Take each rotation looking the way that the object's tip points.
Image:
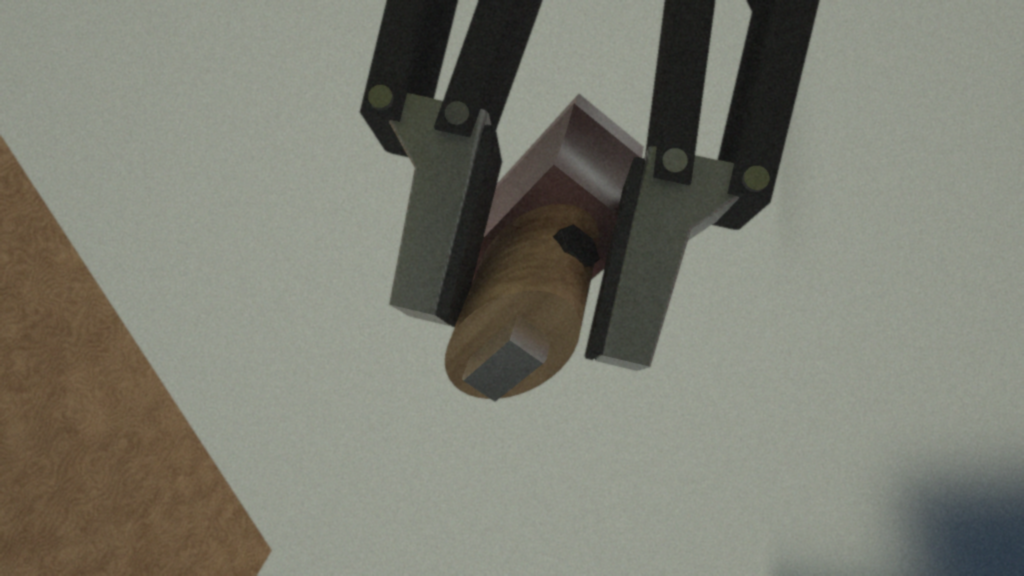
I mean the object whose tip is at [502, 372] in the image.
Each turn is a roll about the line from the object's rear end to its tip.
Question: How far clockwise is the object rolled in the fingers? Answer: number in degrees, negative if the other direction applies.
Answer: -29
